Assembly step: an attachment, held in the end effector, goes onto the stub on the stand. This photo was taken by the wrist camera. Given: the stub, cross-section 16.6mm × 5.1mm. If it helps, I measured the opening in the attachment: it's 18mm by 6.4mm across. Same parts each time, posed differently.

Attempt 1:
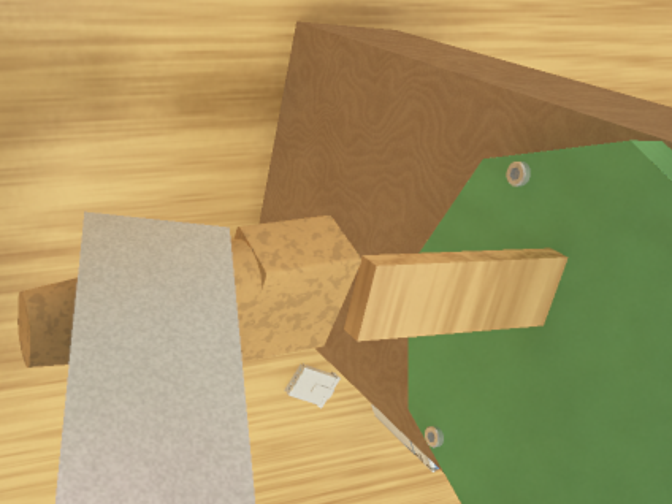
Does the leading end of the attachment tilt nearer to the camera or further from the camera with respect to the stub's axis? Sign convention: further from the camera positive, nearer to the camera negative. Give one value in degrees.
-3
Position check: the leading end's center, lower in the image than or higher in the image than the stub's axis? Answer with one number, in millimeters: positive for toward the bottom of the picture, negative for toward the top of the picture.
-3.5
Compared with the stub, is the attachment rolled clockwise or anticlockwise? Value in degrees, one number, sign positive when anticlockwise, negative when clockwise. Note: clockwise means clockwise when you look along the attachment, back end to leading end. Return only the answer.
-19
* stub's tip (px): [359, 298]
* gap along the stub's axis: 8.7 mm

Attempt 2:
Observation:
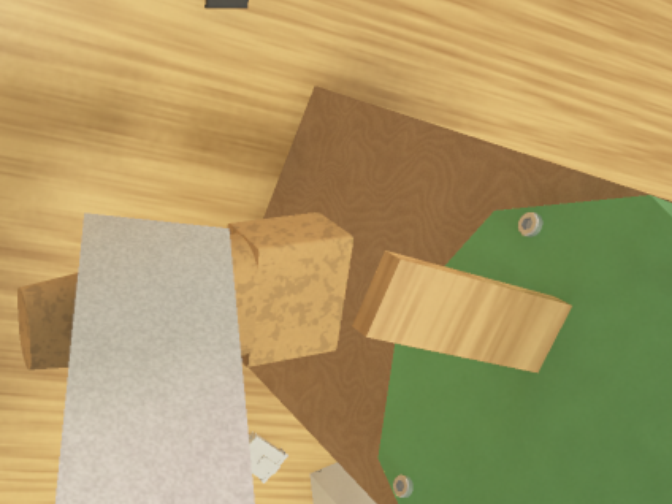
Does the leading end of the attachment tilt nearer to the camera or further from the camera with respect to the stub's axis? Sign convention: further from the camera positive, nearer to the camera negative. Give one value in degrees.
-4
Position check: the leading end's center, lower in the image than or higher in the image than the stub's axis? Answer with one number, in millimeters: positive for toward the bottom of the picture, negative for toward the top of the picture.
-0.1
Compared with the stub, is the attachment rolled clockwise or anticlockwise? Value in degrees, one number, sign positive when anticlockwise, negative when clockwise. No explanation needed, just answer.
-4
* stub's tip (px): [375, 293]
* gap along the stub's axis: 10.5 mm

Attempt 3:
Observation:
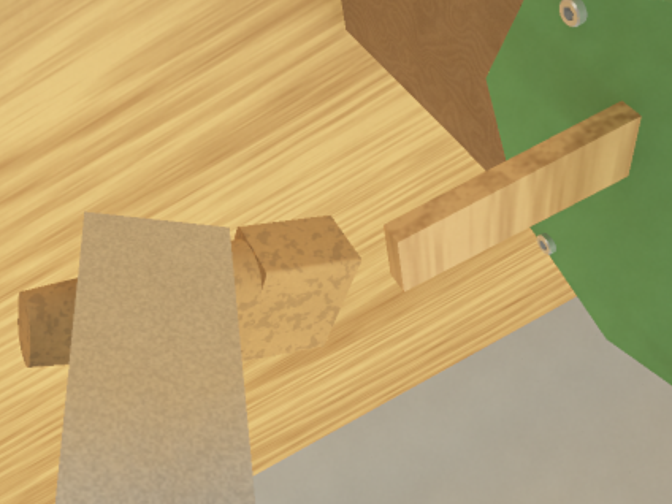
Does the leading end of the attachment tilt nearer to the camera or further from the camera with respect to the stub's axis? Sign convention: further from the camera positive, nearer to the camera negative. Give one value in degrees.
23
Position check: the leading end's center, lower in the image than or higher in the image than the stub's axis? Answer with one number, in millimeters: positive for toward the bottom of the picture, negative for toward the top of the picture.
-2.0
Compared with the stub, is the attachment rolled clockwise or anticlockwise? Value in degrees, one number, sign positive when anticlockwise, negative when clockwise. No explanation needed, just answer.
0
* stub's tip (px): [393, 259]
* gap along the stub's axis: 13.5 mm
